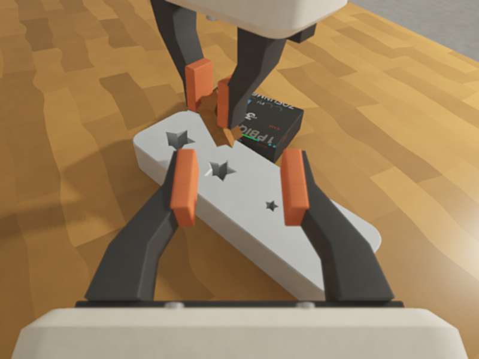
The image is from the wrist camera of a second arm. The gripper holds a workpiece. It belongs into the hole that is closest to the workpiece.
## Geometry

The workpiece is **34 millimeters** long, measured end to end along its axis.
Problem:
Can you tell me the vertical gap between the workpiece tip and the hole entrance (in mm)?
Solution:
18.0
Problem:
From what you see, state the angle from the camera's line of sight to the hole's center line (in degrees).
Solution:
45
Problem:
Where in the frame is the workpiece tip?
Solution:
(228, 138)
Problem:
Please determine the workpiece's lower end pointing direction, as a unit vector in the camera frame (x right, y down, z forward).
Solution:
[0.28, 0.53, 0.80]
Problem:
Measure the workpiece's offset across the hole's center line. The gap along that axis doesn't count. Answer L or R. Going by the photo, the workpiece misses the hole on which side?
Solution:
R
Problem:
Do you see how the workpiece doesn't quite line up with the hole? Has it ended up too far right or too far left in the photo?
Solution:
It's ended up too far right.
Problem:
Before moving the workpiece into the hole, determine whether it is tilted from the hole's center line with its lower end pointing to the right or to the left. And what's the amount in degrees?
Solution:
19° right
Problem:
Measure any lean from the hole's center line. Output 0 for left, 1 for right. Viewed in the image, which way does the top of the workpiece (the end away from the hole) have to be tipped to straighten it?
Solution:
1
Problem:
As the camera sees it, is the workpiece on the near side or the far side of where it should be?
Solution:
the far side
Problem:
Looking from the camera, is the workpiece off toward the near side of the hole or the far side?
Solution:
Far side
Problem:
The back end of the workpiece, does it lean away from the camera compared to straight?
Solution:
No
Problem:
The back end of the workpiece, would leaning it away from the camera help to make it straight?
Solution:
Yes
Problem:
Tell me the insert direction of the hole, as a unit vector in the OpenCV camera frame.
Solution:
[-0.04, 0.69, 0.73]
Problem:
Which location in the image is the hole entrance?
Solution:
(220, 169)
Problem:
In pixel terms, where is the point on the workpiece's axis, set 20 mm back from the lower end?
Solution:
(218, 117)
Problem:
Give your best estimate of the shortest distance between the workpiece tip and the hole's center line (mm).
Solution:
12.8
